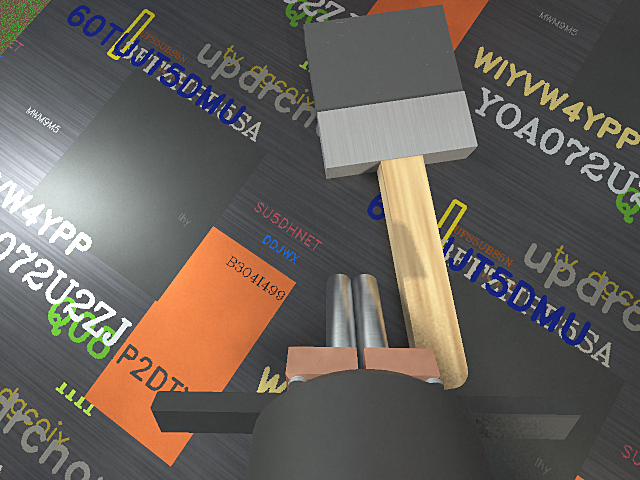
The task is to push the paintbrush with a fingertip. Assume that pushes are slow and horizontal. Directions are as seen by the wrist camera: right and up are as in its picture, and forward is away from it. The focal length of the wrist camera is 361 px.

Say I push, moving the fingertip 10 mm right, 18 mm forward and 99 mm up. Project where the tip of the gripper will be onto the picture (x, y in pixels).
(369, 67)

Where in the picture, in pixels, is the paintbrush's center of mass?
(395, 145)

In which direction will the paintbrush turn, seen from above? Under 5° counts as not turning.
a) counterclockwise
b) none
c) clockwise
c
